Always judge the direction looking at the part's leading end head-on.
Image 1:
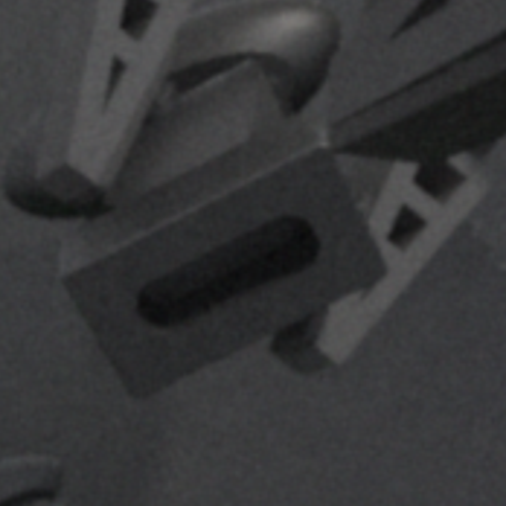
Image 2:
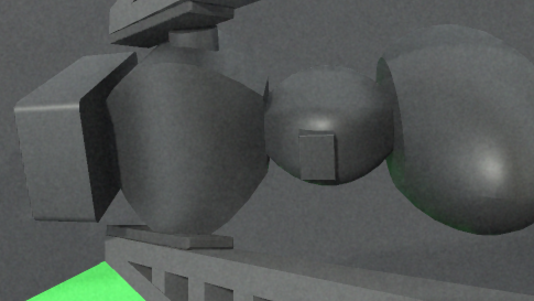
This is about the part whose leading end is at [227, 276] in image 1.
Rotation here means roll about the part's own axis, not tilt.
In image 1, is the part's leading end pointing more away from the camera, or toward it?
Toward

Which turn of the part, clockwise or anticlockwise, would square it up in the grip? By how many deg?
Anticlockwise, 24°

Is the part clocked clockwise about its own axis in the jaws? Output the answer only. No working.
Yes
